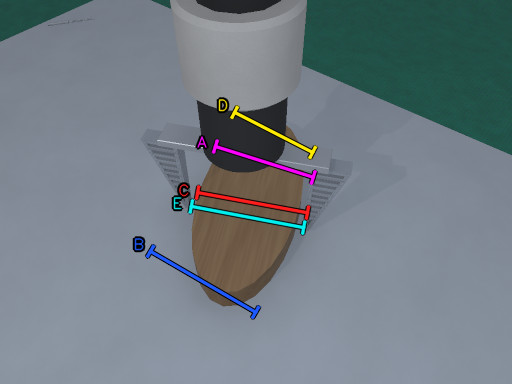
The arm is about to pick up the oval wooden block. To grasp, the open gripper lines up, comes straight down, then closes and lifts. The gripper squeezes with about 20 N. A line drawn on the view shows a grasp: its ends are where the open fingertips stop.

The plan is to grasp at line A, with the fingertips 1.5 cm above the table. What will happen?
It's held firmly, and lifts cleanly.
